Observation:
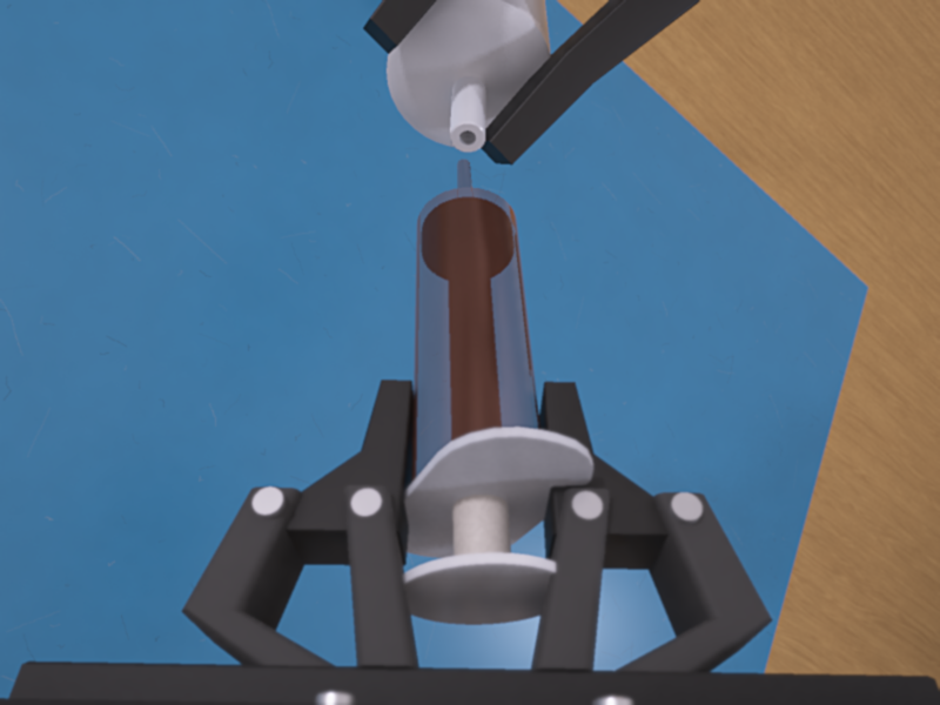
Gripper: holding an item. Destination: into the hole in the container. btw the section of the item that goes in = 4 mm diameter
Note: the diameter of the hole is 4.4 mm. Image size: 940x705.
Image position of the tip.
(463, 164)
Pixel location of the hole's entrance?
(467, 138)
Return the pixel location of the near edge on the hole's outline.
(467, 130)
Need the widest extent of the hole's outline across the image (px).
17 px
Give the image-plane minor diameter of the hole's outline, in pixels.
15 px
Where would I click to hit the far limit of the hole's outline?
(467, 145)
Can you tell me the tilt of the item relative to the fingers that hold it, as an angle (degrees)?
3 degrees
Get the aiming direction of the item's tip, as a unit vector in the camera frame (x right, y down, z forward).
[-0.04, -0.79, 0.62]
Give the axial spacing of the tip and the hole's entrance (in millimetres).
10 mm
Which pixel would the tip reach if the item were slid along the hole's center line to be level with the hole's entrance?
(464, 141)
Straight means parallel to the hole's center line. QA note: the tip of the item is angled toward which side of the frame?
Left
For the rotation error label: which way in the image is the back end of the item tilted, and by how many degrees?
Right, 3°
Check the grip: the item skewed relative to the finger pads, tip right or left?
Left
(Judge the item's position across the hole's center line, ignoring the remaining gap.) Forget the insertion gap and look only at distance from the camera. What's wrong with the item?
Too far from the camera.
